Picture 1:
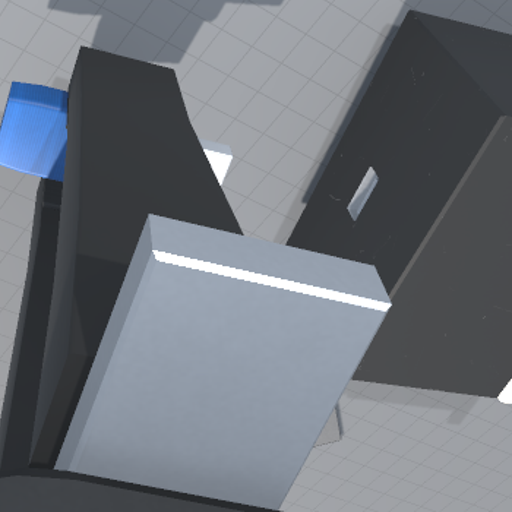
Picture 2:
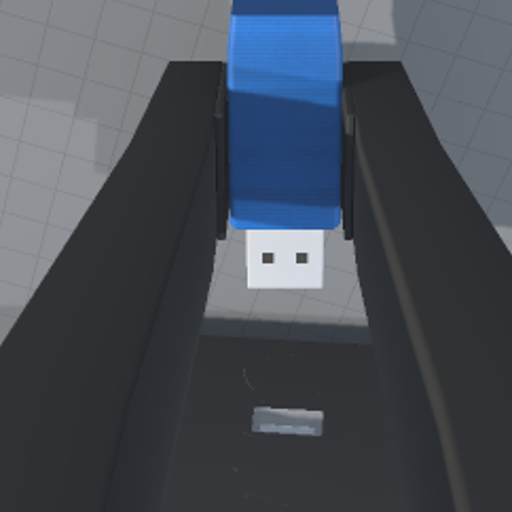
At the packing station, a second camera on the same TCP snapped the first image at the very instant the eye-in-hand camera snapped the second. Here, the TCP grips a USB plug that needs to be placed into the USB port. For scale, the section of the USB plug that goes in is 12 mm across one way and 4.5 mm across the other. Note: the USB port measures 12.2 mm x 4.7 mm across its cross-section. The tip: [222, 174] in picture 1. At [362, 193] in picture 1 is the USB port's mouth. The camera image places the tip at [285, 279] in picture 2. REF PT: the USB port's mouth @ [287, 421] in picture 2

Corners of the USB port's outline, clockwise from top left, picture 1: [370, 165], [378, 178], [354, 222], [347, 208]
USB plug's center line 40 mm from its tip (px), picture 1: [36, 129]
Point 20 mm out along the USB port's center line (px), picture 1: [280, 178]
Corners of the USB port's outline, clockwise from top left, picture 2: [254, 407], [322, 411], [322, 436], [251, 431]
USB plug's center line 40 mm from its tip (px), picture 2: [285, 50]
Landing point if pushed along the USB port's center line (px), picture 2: [283, 429]
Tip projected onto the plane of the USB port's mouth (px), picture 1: [363, 200]

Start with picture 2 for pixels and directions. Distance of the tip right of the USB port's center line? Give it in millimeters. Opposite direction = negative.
-1

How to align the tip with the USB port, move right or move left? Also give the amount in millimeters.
Right, 1 mm

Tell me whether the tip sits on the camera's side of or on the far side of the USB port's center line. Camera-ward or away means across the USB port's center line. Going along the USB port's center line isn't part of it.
Camera's side

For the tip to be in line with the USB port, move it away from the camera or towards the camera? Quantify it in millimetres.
Away, 2 mm

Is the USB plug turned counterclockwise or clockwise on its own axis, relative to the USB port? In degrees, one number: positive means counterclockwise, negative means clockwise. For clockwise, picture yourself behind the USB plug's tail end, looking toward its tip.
3.4

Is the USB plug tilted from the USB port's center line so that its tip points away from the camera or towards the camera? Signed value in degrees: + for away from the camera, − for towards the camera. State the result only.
-6.7

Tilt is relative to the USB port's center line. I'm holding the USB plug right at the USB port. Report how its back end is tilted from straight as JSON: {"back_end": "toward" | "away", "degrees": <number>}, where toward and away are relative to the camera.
{"back_end": "away", "degrees": 6.7}

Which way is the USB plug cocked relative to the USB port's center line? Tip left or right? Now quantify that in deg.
Right, 0.6°

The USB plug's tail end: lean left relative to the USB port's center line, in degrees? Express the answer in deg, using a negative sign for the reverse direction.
0.6
